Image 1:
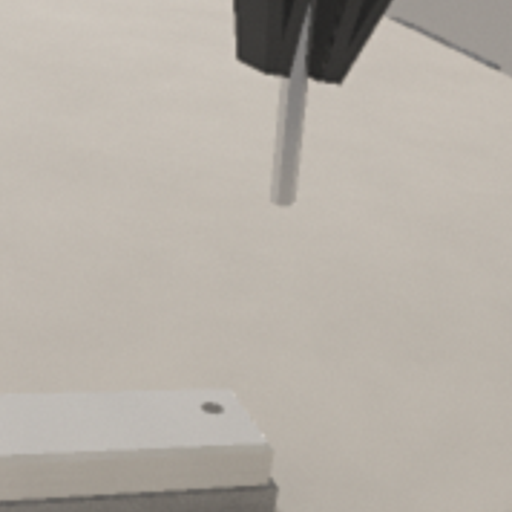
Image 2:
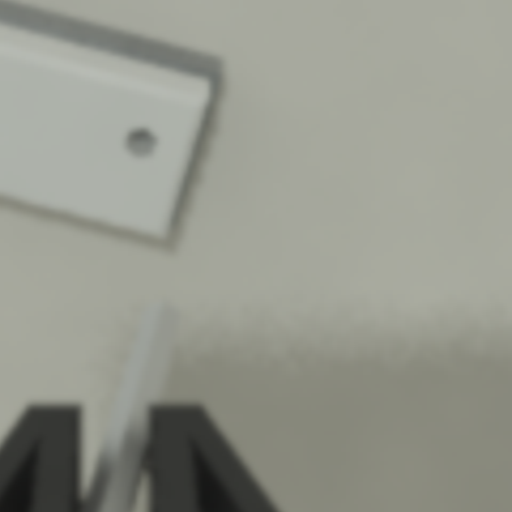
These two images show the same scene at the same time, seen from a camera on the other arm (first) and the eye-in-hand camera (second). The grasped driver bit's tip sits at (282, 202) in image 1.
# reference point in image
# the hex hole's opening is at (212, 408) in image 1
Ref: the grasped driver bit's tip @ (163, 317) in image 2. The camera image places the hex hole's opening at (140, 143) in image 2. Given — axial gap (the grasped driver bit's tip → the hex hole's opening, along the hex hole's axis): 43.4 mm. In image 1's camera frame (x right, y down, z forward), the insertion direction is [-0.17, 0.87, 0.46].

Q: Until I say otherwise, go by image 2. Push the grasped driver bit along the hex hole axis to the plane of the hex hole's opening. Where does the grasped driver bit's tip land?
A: (178, 163)
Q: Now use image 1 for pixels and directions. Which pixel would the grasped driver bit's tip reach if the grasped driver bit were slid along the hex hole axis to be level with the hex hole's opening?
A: (244, 411)
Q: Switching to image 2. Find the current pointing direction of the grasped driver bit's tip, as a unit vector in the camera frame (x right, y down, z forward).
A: [0.18, -0.43, 0.88]
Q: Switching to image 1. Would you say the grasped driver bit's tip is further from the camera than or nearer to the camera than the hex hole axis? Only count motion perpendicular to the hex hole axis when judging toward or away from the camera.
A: Further
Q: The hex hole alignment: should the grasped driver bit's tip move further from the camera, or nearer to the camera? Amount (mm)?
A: Nearer, 1.1 mm
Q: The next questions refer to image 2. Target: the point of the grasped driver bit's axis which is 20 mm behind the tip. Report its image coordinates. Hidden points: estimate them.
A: (134, 416)
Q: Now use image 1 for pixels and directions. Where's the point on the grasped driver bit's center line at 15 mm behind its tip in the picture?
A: (290, 121)
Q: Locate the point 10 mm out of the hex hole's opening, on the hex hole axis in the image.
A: (219, 363)
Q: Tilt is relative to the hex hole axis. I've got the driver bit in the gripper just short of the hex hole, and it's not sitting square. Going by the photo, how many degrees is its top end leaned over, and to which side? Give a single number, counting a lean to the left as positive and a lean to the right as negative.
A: 5°
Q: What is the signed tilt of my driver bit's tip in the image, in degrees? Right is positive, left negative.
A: 5°
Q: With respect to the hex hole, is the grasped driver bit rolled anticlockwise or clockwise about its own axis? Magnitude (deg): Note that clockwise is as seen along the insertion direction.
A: Hard to tell from this view: probably between 11° clockwise and 22° anticlockwise. A closer look or another angle would help.
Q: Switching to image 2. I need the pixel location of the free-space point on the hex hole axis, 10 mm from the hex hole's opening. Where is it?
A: (136, 171)
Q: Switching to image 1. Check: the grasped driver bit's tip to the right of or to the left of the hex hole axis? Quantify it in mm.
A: Right, 6.4 mm
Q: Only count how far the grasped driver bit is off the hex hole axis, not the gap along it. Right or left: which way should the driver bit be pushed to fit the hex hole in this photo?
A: It should be pushed to the left.
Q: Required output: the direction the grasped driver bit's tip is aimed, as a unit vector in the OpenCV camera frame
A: [-0.08, 0.86, 0.50]
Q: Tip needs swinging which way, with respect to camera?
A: Toward the camera.
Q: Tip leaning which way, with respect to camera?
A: Away from the camera.
